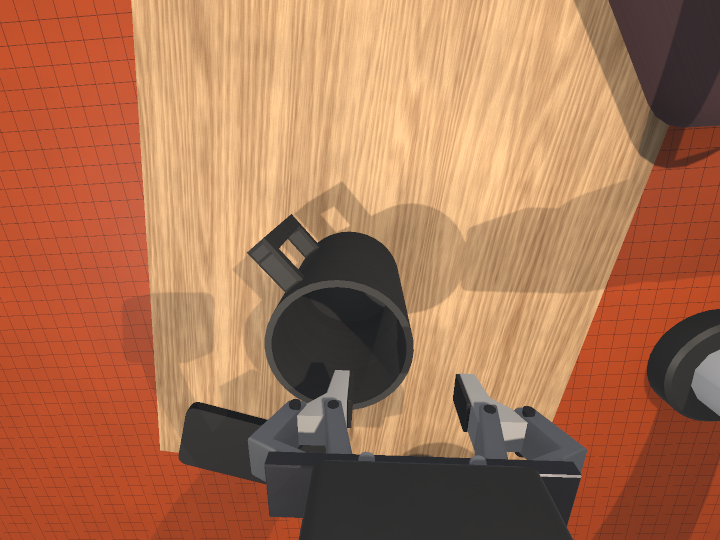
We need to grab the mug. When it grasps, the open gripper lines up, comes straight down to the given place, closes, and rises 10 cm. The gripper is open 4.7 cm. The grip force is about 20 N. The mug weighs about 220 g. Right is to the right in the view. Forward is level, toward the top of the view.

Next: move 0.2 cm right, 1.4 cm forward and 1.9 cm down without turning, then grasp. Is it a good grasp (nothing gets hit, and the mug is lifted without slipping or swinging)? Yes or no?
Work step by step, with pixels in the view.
Open fingertips: [358, 337] and [451, 339]
Their height above the table: 9.3 cm
Way in: clear.
The fingers overlap it by 0.6 cm from their tips.
Width at the pads: 0.5 cm
Once gripped, the pads press on it head-on.
Weight: about 220 g
Center of mass: [339, 296], 3.9 cm horizontally from the middle of where it's gripped
The pads can hold that.
Answer: Yes
